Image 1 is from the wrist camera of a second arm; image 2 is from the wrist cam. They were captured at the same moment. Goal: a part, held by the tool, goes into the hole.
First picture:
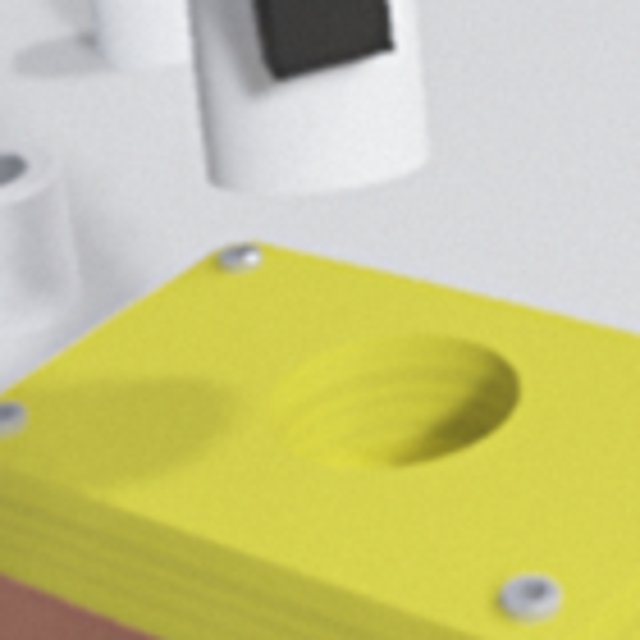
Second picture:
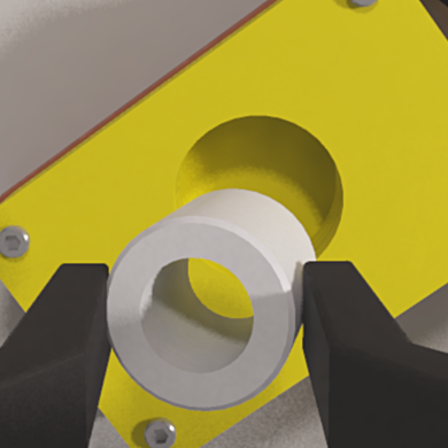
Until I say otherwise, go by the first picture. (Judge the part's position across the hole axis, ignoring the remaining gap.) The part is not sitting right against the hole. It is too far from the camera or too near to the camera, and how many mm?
Too far from the camera, by 2.2 mm.
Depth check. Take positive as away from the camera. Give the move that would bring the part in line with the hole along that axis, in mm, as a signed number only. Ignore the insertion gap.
-2.2
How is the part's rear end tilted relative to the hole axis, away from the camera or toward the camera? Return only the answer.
away
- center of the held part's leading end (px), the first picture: (316, 165)
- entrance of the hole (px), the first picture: (392, 398)
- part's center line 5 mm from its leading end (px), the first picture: (311, 112)
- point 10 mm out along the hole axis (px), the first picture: (380, 308)
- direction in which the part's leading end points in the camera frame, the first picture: [0.10, 0.86, 0.50]
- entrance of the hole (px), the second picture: (258, 199)
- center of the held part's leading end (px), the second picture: (235, 270)
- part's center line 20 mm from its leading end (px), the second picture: (198, 312)
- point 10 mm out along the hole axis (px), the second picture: (258, 215)
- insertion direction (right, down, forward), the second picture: [0.05, -0.13, 0.99]
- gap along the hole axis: 24.6 mm
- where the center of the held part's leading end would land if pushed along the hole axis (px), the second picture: (238, 220)
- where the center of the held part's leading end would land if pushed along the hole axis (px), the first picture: (352, 392)
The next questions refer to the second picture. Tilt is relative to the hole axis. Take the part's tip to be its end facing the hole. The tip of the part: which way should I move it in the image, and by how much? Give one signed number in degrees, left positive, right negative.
10°
